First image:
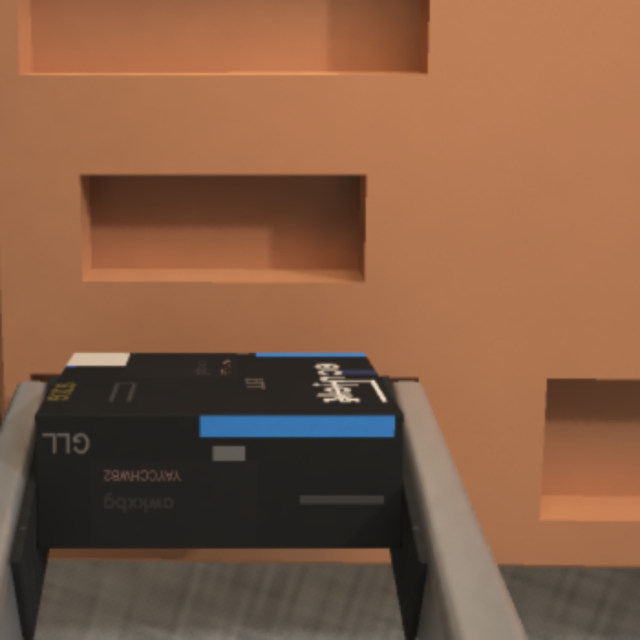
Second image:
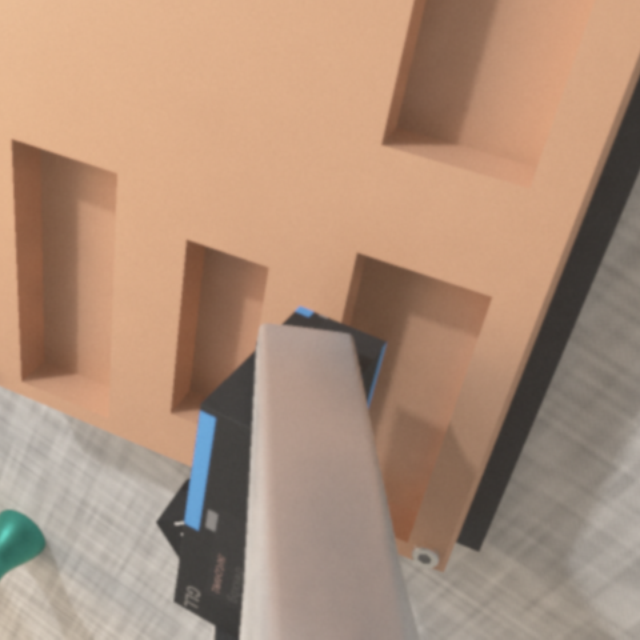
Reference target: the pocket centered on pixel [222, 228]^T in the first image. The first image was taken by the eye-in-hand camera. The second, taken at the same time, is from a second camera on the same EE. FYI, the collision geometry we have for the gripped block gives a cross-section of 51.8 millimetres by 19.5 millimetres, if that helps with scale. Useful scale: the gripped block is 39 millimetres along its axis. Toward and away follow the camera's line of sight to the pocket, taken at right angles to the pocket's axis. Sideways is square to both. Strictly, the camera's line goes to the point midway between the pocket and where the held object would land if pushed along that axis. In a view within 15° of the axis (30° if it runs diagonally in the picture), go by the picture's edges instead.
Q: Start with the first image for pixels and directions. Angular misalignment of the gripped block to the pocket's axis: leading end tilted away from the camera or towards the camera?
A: Away
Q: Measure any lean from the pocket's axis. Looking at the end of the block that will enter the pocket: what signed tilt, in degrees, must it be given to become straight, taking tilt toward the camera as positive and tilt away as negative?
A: 5°
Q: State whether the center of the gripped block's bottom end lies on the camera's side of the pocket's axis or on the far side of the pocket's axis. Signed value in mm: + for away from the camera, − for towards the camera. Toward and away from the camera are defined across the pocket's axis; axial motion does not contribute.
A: 30.3
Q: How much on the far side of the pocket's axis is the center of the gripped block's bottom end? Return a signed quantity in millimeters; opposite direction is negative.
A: 30.3
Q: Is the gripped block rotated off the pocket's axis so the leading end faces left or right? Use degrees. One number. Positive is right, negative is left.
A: -1
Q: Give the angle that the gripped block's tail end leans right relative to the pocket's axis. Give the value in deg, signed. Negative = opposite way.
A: 1
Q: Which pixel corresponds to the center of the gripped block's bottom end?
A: (219, 406)
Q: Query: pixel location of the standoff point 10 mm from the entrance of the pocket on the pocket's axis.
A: (220, 239)
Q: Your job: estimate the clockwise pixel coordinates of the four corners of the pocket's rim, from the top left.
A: (79, 174), (366, 174), (364, 282), (82, 281)
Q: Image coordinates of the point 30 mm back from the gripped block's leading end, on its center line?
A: (219, 461)
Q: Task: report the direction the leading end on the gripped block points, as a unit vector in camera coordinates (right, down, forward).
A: [0.00, -0.07, 1.00]
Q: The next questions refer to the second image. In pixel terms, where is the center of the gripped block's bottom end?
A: (319, 419)
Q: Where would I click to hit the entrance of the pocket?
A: (215, 346)
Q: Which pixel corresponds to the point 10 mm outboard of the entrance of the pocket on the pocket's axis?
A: (196, 369)
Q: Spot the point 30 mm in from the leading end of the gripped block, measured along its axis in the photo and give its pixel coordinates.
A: (254, 505)
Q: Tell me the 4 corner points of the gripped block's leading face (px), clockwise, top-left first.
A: (300, 305), (387, 341), (337, 522), (263, 485)
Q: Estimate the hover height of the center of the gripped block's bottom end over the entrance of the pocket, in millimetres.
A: 10.2 mm
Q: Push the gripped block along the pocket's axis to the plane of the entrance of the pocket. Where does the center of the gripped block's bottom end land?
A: (335, 393)
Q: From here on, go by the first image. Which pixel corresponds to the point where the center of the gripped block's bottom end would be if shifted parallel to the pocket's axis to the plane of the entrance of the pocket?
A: (221, 387)
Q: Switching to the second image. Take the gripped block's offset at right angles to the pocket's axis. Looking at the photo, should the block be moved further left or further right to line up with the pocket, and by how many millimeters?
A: Further left, 28.9 mm
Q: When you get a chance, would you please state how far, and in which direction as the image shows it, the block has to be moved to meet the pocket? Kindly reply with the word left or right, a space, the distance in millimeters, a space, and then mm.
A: left 28.9 mm
